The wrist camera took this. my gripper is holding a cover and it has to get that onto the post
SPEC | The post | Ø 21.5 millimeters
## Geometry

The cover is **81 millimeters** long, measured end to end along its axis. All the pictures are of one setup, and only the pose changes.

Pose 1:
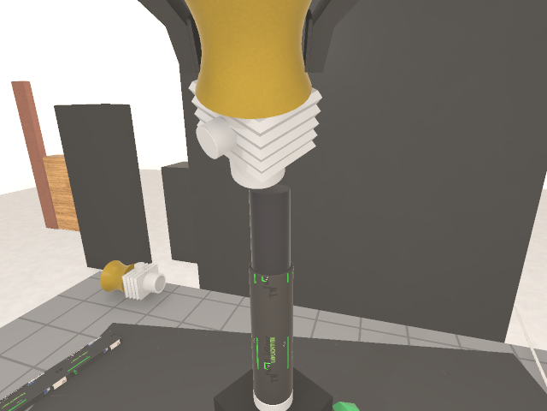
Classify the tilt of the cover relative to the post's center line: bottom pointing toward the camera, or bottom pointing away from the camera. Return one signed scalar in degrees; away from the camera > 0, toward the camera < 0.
32
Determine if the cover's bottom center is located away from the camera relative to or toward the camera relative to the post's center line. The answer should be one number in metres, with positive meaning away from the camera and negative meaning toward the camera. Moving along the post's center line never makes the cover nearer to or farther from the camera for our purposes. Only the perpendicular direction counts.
0.0002
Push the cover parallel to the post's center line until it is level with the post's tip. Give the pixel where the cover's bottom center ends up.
[258, 188]

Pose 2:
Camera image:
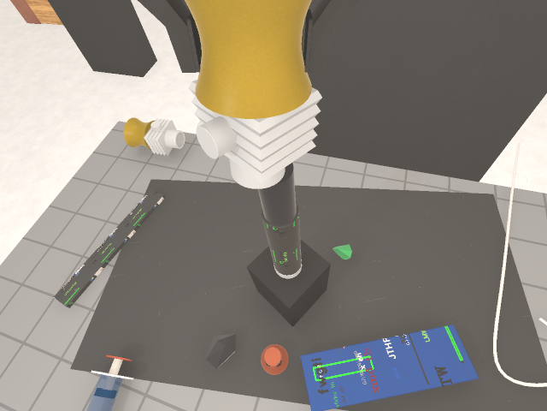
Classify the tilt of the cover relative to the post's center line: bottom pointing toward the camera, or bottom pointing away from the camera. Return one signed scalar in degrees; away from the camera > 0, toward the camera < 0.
-7
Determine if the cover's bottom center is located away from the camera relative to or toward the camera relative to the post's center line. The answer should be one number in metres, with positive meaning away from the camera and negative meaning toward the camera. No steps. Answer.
-0.0058
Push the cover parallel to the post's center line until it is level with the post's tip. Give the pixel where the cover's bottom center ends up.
[260, 179]

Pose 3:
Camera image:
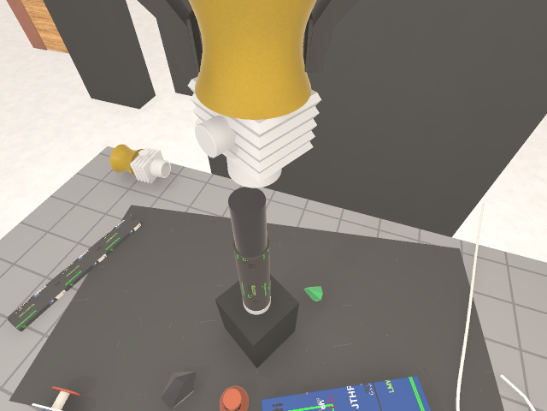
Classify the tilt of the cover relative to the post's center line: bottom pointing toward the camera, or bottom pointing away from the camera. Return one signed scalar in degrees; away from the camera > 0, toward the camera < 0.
1
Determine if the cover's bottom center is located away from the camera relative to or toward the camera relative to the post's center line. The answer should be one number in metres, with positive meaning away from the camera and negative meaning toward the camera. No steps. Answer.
-0.0010
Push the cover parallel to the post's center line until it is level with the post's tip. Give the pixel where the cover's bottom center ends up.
[256, 200]

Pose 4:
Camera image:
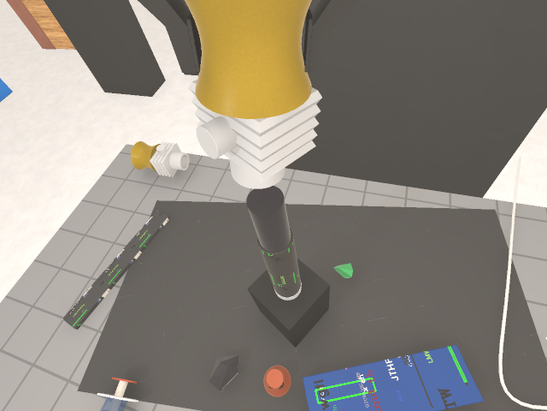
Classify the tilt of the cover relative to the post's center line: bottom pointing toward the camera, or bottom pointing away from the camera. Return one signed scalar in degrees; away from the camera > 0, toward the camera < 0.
-4
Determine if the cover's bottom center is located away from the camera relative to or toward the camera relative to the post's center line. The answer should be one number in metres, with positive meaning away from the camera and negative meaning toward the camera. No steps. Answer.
0.0020
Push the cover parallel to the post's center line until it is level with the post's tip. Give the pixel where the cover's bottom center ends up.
[265, 196]
